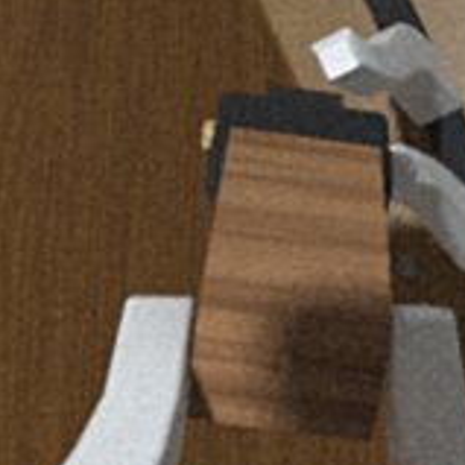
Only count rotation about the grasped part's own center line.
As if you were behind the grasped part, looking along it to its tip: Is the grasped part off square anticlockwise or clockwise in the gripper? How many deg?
Clockwise, 6 deg

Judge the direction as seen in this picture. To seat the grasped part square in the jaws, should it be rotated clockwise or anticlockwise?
Anticlockwise

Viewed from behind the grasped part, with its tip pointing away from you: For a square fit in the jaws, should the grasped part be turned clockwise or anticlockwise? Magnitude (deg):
Anticlockwise, 6 deg
